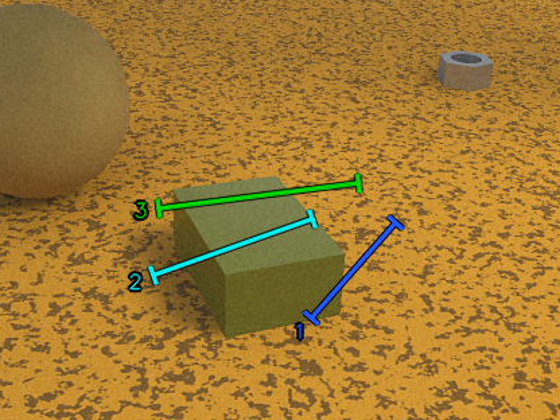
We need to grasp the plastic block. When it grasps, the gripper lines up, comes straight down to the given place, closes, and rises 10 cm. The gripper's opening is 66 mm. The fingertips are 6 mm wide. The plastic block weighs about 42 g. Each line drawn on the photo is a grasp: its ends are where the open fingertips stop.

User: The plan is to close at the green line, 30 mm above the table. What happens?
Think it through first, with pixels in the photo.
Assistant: Open fingertips: (158, 208) and (358, 183)
Way in: clear.
Between the pads: nothing. They close 8 mm short of it.
Answer: The fingers miss it, and close on air.
